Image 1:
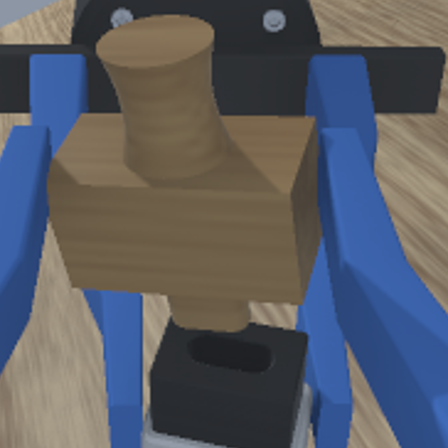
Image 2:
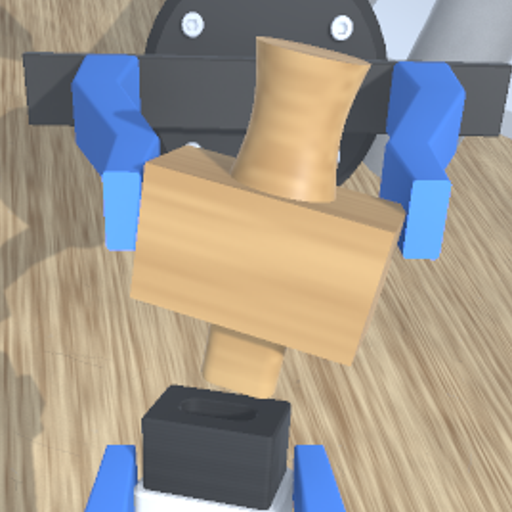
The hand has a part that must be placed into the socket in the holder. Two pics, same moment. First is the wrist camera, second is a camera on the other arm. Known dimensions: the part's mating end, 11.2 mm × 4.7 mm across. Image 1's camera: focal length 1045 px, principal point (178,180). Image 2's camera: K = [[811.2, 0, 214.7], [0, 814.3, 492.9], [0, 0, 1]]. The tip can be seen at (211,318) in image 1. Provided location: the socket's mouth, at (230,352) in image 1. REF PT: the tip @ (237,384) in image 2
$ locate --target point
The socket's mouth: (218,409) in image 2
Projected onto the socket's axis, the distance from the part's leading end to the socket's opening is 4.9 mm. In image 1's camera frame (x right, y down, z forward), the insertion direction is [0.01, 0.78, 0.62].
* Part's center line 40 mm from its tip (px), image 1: (159,64)
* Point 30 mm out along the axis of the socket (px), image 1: (236,182)
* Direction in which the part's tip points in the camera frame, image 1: [0.17, 0.80, 0.57]
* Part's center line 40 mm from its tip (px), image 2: (306,80)
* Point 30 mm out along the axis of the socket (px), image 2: (225,198)
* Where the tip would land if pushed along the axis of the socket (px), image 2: (235,415)
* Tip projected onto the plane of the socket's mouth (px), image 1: (211,342)
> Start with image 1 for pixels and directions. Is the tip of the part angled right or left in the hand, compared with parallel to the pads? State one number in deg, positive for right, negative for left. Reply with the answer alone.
10
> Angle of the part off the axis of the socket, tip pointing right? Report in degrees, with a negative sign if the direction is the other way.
9
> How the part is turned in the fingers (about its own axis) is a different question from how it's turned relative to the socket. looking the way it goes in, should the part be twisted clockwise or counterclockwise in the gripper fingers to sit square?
counterclockwise
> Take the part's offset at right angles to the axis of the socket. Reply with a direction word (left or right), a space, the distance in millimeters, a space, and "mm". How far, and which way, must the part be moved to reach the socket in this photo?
right 2.7 mm
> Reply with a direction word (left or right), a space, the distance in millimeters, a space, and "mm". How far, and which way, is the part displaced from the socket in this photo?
left 2.7 mm
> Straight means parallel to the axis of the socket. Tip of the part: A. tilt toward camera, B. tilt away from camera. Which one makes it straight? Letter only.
B
